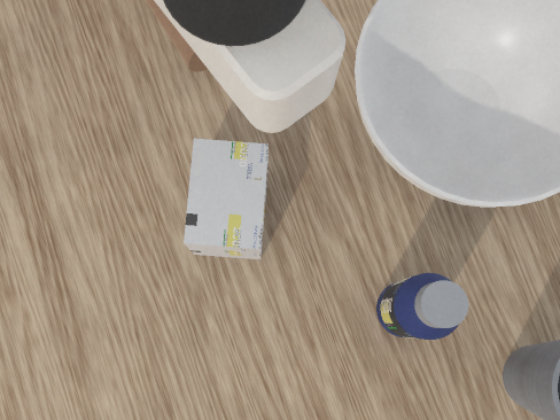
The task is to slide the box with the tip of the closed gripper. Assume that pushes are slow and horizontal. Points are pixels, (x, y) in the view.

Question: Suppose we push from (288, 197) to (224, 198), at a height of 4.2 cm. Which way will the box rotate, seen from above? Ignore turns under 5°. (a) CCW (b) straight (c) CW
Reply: b
